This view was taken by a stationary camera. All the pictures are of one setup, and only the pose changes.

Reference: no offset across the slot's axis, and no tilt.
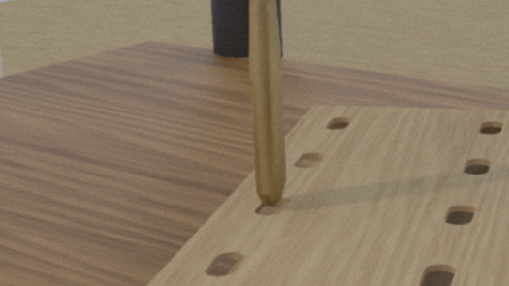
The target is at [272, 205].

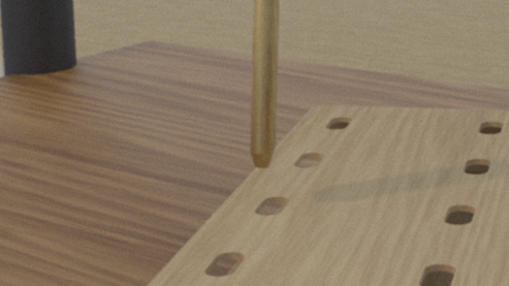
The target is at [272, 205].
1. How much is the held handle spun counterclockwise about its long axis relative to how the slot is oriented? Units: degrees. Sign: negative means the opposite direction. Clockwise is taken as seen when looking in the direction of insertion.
10

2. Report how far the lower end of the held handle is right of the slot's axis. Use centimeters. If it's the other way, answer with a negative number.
-0.2

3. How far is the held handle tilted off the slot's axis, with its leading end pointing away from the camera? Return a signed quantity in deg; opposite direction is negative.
-7

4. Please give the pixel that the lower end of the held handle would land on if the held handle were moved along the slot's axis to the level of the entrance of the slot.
[264, 204]

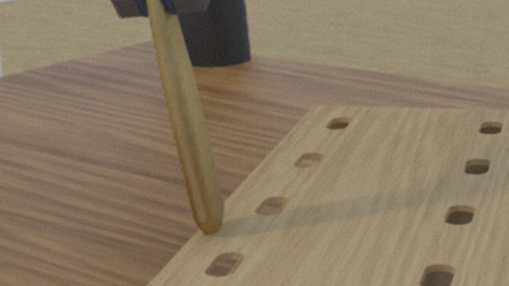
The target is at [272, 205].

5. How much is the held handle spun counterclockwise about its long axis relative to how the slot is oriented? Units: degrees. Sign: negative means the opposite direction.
5

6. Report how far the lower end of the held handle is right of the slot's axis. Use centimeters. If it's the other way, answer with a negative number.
-1.5

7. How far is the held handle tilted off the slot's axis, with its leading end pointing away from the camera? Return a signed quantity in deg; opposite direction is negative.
-4

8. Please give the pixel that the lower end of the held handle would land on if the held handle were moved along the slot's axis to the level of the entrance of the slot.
[213, 231]

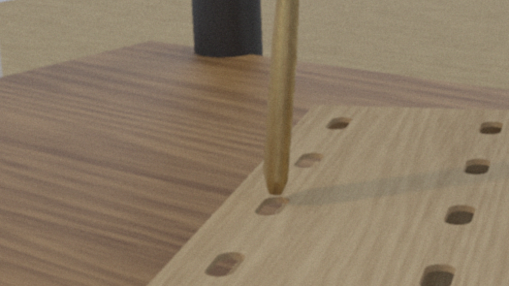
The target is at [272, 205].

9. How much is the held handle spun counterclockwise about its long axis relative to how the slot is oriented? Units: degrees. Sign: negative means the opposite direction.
21

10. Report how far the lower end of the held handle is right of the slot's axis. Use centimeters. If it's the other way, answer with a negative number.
0.1

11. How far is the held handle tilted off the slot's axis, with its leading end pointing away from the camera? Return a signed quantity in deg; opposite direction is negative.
-3

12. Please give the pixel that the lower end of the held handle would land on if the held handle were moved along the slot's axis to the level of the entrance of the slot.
[274, 202]
